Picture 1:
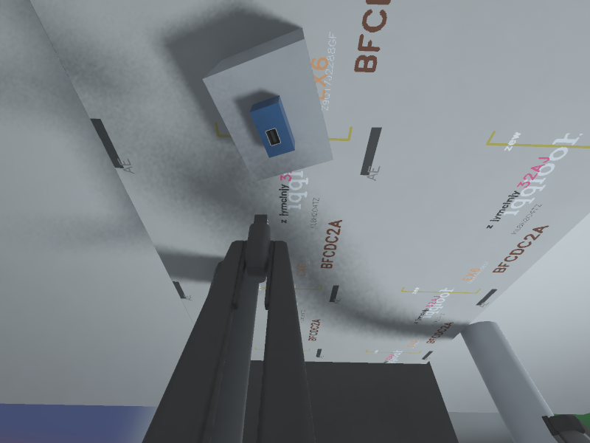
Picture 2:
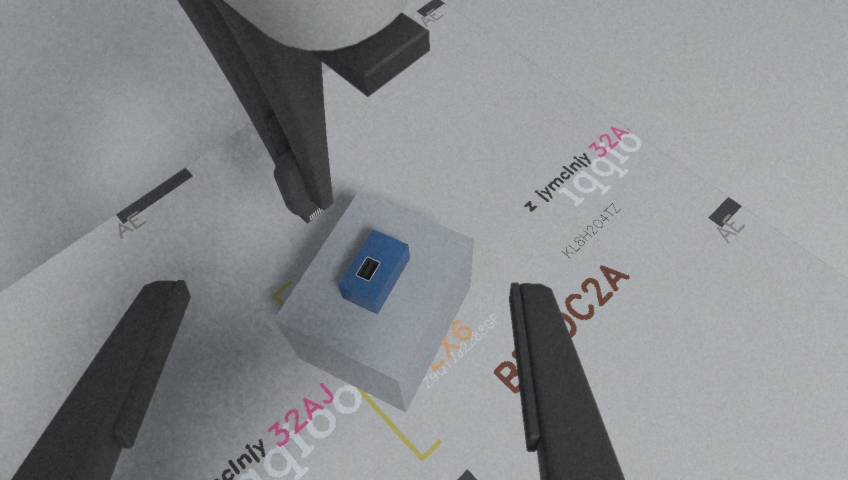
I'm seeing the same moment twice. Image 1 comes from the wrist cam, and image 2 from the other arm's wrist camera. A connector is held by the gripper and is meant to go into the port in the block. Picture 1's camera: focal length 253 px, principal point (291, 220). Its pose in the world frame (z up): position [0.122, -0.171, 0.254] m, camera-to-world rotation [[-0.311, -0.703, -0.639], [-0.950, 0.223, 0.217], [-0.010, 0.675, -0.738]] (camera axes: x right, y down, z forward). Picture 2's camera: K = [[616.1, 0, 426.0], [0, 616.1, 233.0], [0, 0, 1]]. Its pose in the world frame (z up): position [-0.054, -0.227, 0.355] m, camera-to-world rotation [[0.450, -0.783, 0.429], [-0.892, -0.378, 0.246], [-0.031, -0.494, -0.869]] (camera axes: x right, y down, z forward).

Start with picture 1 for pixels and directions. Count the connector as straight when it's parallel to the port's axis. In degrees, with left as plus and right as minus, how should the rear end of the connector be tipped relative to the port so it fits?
+2°
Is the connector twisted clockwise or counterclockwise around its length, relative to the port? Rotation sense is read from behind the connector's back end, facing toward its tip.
Clockwise
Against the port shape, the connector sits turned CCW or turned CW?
CW
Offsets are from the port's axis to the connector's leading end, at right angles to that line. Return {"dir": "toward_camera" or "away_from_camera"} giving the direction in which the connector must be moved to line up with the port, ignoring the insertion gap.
{"dir": "toward_camera"}
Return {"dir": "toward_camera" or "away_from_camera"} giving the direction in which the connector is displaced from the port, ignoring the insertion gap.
{"dir": "away_from_camera"}
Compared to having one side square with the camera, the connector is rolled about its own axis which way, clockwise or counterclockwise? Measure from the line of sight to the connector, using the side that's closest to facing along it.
Counterclockwise
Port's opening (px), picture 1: (273, 137)
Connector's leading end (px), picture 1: (261, 221)
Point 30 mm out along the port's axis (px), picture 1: (270, 157)
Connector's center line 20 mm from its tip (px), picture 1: (259, 248)
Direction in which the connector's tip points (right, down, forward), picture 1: [-0.02, -0.68, 0.74]
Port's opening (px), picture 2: (368, 268)
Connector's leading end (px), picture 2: (312, 210)
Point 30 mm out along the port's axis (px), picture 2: (360, 239)
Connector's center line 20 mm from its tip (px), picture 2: (302, 182)
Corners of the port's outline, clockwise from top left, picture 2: (367, 257), (379, 262), (368, 280), (356, 275)
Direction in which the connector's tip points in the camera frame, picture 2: [0.01, 0.48, 0.88]
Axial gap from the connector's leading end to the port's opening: 72.1 mm
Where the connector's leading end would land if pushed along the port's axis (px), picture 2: (340, 287)
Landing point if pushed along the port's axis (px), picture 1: (271, 157)
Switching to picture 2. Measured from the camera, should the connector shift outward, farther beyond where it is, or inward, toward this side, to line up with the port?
Outward
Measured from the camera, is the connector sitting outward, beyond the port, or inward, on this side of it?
Inward
